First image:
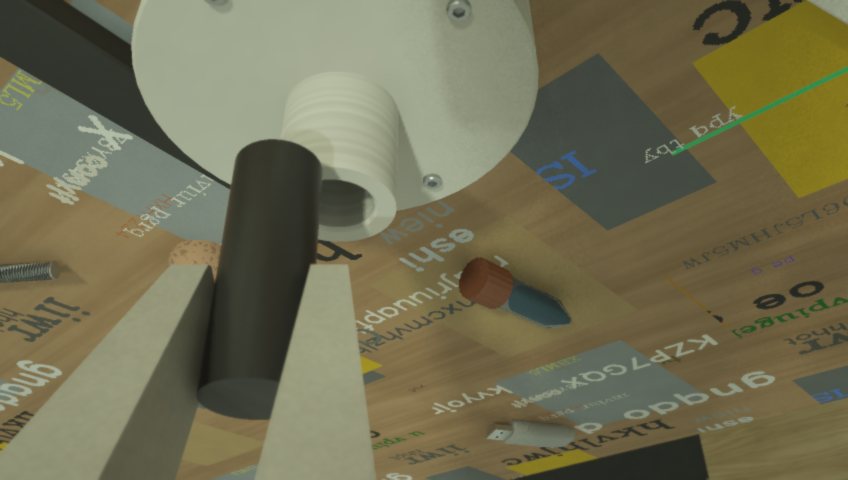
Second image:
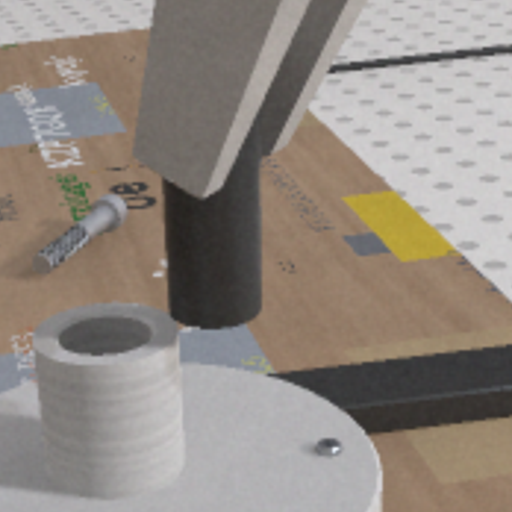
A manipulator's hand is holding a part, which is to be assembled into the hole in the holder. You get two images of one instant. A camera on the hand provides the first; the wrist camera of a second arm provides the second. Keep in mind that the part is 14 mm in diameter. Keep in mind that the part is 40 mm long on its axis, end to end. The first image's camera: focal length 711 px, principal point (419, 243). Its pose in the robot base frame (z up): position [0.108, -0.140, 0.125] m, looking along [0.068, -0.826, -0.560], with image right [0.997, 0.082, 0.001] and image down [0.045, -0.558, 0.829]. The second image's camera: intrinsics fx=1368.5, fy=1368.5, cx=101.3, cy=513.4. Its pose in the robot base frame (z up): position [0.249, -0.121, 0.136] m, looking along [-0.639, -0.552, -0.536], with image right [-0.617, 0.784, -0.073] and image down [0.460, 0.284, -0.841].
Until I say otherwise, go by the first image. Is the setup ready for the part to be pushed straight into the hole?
No. Move the part 10.1 mm to the right and 13.8 mm away from the viewer. Then guide it straight in.
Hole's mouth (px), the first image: (334, 207)
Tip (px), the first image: (279, 169)
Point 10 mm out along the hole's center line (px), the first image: (330, 252)
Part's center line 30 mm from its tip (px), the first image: (260, 334)
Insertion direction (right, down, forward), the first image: [0.00, -0.83, 0.56]
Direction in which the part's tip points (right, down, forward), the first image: [-0.03, -0.82, 0.57]
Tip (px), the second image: (215, 308)
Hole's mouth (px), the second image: (105, 332)
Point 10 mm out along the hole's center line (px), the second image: (100, 271)
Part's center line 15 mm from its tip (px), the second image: (212, 213)
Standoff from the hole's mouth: 3.9 mm
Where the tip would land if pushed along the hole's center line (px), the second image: (215, 332)
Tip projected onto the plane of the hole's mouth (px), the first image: (281, 150)

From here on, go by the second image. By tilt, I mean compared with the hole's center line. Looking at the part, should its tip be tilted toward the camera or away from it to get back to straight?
toward

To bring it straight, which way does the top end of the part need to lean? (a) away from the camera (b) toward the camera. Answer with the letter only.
a
